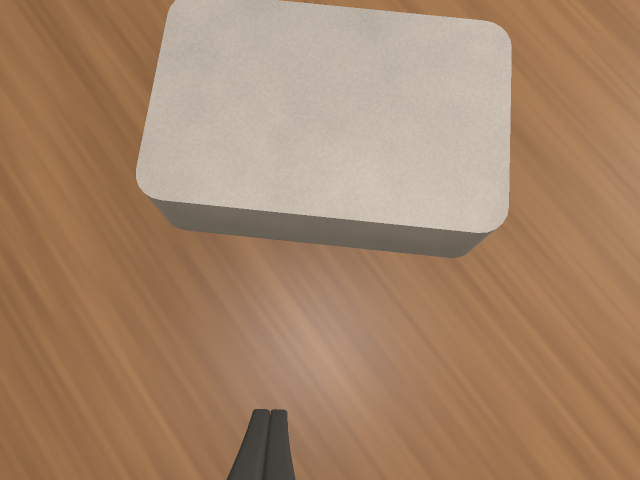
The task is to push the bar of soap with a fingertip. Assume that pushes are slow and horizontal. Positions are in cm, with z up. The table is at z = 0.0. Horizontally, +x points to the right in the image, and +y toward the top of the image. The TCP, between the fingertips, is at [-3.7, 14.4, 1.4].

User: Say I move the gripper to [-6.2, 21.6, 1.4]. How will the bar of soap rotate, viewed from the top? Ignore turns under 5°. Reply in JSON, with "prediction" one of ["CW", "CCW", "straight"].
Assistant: {"prediction": "CW"}

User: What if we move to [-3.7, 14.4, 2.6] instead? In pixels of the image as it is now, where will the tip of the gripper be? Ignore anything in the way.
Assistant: [267, 419]
